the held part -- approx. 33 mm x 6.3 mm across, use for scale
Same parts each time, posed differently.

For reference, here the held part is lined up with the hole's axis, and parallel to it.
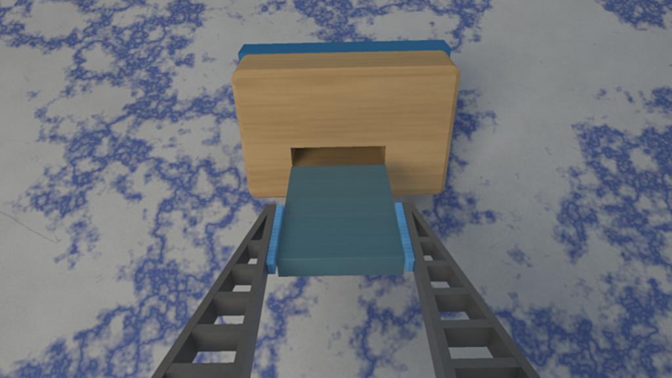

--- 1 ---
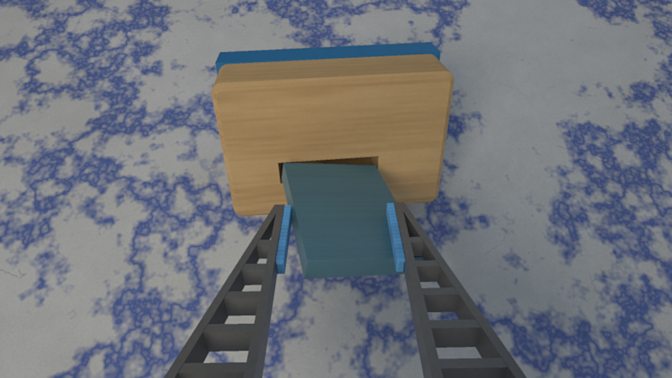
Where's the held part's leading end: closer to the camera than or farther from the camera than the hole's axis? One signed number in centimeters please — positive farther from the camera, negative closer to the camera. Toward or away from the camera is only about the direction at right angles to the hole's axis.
-0.07
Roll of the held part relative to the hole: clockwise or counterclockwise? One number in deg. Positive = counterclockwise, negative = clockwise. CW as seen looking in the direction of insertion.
-11
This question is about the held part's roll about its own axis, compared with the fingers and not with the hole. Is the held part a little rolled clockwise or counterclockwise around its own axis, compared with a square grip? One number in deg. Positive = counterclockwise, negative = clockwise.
-11
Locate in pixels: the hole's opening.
(329, 169)
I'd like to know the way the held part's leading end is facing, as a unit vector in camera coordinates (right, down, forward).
[-0.22, -0.57, 0.79]
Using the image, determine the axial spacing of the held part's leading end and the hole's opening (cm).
0.23
